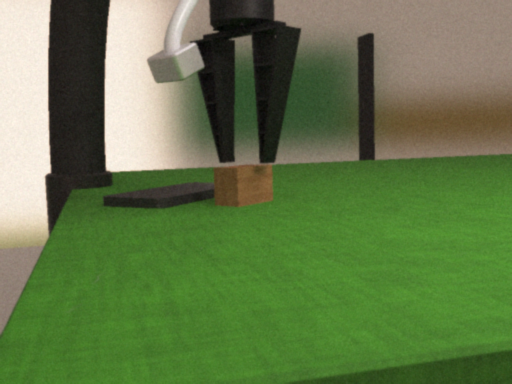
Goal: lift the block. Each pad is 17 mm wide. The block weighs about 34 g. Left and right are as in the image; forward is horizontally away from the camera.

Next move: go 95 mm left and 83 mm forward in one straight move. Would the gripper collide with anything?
No.
